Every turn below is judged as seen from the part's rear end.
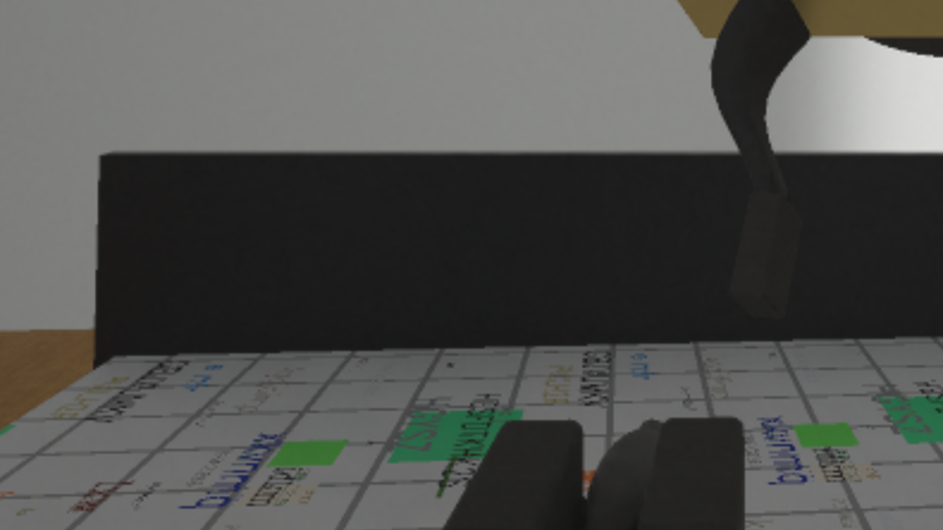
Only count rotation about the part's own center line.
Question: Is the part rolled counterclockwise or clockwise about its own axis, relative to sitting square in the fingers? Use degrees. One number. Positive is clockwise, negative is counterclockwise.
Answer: 17
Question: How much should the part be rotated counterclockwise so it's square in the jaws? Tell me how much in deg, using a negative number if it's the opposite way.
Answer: 17
